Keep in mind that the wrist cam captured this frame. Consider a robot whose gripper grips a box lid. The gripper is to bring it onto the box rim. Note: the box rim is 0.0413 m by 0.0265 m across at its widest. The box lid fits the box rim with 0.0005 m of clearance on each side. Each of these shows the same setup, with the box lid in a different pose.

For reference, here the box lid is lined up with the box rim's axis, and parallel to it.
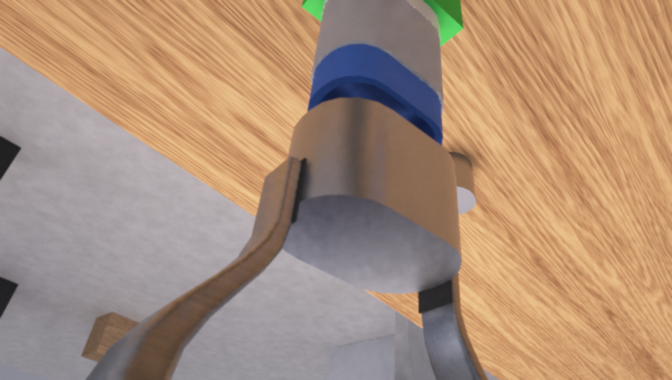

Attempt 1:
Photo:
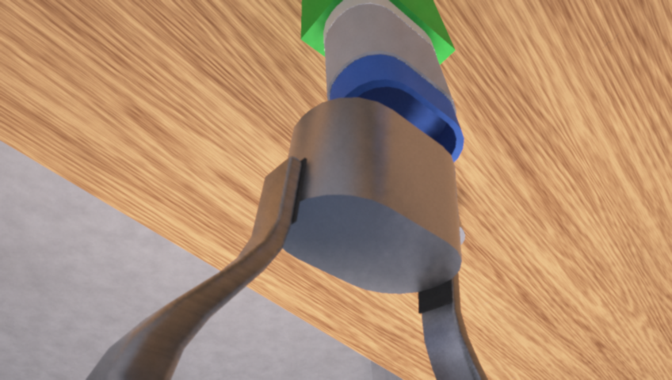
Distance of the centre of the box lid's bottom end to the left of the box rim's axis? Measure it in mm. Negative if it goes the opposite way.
8

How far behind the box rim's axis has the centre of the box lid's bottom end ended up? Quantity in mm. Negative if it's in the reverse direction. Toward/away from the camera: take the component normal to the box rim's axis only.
-2

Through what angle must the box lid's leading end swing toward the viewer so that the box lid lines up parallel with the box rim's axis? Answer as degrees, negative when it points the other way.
-7

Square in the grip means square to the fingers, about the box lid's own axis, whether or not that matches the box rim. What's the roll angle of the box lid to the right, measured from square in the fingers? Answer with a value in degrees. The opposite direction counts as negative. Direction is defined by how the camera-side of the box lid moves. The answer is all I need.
0

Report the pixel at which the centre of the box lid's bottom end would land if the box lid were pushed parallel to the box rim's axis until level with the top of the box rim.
(371, 135)

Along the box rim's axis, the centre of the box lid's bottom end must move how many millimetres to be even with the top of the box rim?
10 mm

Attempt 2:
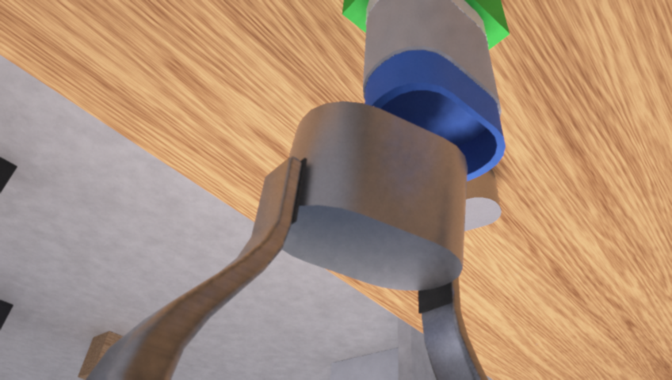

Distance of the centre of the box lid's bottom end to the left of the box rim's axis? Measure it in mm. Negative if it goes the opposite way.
15

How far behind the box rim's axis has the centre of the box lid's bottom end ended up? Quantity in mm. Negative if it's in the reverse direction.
0

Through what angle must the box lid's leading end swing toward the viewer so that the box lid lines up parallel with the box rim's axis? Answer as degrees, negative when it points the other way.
-6

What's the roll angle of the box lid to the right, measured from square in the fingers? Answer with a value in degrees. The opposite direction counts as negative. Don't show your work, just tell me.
-15

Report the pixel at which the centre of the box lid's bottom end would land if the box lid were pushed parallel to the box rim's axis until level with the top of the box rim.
(381, 141)

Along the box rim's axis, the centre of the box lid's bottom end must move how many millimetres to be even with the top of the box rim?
5 mm

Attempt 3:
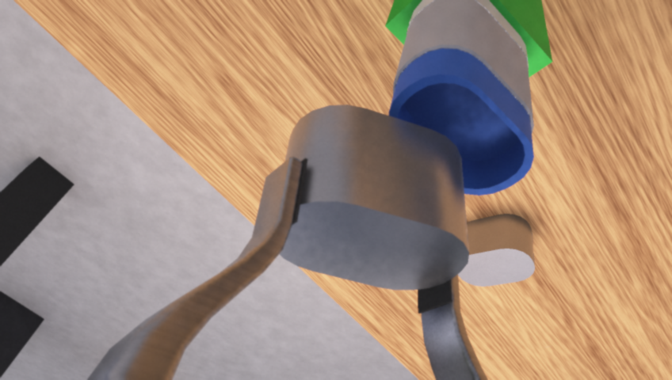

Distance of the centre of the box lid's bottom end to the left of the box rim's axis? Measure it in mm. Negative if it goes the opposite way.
21

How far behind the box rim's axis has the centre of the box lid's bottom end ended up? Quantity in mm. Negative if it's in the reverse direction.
7

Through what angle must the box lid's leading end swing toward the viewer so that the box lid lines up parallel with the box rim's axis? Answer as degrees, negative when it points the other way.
-9

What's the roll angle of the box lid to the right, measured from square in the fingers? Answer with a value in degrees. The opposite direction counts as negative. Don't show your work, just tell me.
-21

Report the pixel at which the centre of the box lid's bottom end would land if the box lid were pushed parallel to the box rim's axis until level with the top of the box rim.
(377, 146)

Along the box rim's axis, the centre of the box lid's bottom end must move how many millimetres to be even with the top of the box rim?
5 mm

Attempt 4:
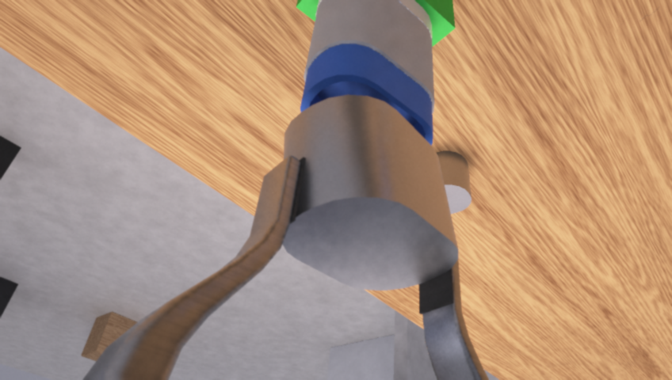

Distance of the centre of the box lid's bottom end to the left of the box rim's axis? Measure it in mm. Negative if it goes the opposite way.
0

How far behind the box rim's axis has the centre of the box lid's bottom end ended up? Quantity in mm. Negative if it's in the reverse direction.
-2

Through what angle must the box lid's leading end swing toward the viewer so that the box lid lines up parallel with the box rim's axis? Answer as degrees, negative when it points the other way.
-2

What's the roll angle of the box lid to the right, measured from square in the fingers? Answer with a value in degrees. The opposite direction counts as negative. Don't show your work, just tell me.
12

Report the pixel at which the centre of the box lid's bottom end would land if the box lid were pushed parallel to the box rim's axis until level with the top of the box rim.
(366, 120)

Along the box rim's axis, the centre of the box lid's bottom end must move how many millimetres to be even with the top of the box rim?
13 mm

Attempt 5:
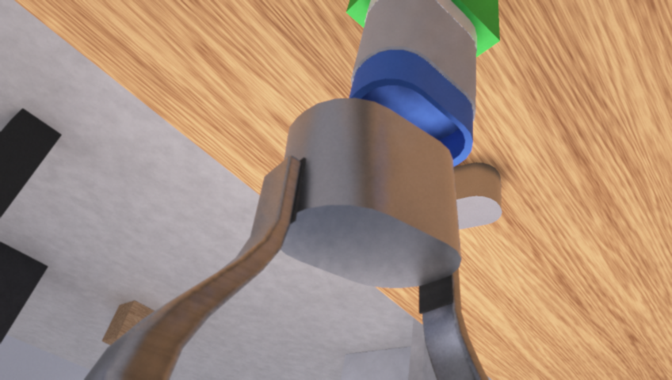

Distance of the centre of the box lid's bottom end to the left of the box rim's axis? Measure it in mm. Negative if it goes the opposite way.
10

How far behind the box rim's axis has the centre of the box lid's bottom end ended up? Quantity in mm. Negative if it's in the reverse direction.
-7

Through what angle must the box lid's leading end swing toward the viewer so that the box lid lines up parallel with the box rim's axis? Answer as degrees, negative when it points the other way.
-5

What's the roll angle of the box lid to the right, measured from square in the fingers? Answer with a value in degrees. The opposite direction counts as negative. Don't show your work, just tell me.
0

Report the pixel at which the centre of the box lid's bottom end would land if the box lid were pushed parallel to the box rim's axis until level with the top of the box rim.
(380, 107)

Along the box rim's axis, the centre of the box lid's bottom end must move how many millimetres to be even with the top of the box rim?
18 mm

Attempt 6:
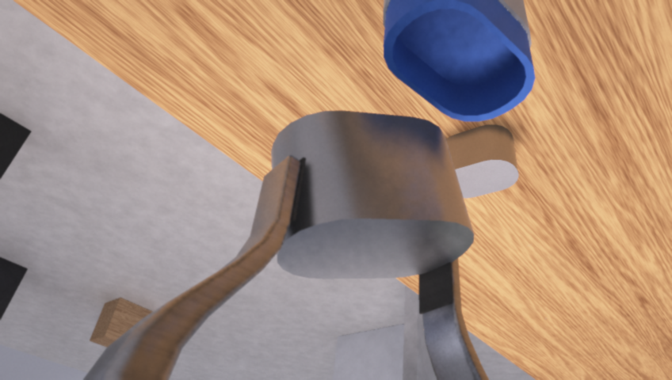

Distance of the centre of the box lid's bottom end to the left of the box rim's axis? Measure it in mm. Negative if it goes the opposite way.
25

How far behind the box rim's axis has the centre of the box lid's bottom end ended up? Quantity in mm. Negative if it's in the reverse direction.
16

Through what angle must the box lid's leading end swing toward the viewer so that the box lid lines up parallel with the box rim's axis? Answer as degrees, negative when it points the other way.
-6

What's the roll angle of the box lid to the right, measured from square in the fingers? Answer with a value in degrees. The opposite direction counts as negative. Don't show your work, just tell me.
-25

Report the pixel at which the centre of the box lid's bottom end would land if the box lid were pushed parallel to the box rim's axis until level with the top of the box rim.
(363, 114)

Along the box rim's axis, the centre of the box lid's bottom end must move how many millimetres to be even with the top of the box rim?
14 mm

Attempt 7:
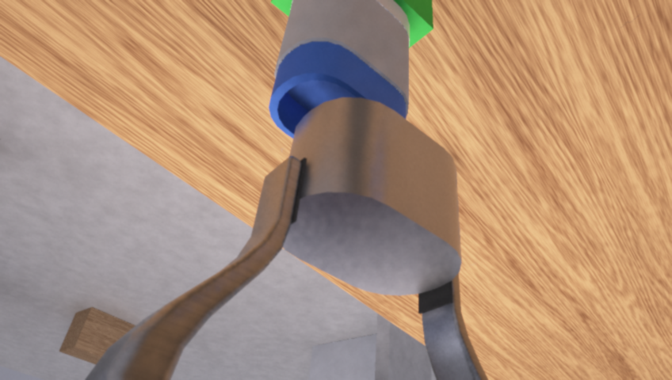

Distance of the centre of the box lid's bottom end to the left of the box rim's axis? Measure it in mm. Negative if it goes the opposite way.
-11

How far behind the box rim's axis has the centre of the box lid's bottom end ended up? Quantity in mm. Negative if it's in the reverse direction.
1

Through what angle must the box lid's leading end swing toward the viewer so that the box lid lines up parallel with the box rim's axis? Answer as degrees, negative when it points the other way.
1

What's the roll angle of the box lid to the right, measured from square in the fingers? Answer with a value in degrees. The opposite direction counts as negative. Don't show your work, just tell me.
0

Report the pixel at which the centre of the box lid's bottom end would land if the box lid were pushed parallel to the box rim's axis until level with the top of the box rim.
(377, 134)

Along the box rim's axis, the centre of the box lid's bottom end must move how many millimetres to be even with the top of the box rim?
9 mm
